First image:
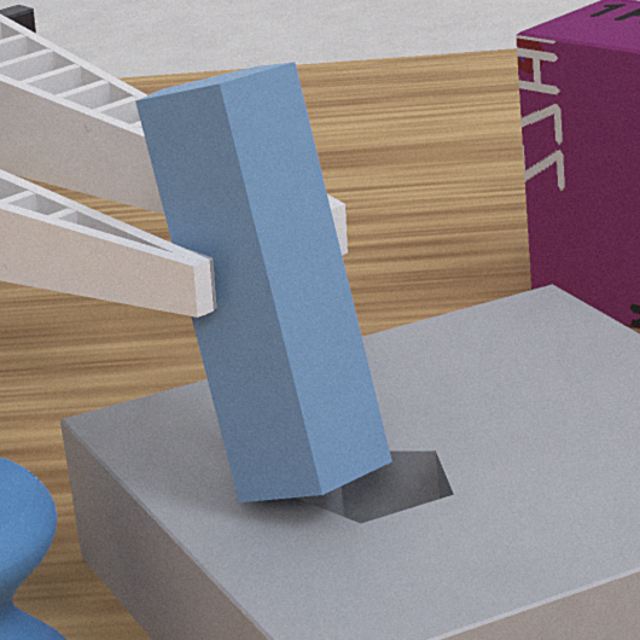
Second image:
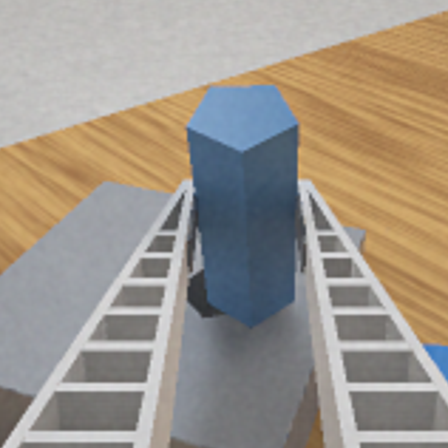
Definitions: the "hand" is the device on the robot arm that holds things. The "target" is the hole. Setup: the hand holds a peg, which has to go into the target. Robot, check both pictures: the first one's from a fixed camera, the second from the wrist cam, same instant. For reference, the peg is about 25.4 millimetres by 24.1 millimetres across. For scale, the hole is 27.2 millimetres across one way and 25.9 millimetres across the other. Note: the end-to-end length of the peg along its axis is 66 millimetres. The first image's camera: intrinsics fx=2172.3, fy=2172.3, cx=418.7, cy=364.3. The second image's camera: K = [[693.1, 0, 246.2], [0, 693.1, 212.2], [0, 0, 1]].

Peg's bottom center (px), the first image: (313, 476)
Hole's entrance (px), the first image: (375, 482)
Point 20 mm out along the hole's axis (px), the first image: (364, 371)
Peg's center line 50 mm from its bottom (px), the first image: (237, 177)
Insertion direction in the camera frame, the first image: [0.08, 0.91, 0.40]
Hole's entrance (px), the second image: (221, 289)
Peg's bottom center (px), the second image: (251, 290)
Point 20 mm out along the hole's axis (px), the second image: (220, 234)
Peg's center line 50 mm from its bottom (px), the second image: (244, 164)
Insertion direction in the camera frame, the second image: [-0.01, 0.86, 0.52]
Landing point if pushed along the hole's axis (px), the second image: (251, 300)
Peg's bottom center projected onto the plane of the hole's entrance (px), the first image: (315, 495)
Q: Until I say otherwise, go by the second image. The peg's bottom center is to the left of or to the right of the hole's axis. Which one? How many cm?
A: Right, 0.90 cm
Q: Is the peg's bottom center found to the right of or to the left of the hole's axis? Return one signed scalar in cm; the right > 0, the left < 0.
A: 0.90
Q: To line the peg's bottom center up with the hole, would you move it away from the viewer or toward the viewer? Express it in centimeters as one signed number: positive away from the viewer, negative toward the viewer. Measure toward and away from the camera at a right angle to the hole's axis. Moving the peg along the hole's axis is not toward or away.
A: 0.51
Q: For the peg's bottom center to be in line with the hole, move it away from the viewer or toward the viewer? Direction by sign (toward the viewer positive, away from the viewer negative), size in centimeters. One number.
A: -0.51
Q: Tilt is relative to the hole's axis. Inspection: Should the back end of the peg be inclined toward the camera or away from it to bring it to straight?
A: The back end should be inclined 14° away from the camera.
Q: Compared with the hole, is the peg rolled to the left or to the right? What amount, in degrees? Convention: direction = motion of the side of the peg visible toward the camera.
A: Right, 19°
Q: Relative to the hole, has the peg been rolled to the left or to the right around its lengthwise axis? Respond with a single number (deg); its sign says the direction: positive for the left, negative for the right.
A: -19
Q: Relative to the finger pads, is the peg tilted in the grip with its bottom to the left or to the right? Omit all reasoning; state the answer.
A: Right
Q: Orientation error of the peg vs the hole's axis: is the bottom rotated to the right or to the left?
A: Right
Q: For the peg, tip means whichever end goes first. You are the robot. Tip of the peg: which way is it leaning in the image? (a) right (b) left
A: a
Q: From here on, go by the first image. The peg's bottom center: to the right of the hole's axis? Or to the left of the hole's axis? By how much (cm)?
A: Left, 1.00 cm
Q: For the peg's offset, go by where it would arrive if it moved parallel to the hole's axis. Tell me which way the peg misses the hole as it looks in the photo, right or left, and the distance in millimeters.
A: Left, 10.0 millimeters
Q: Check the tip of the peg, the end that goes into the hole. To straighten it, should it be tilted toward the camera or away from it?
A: Away from it
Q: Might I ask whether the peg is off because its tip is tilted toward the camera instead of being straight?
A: Yes
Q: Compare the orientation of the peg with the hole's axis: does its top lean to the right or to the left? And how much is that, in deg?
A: Left, 8°
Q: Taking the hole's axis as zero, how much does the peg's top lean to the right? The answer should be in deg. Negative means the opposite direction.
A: -8
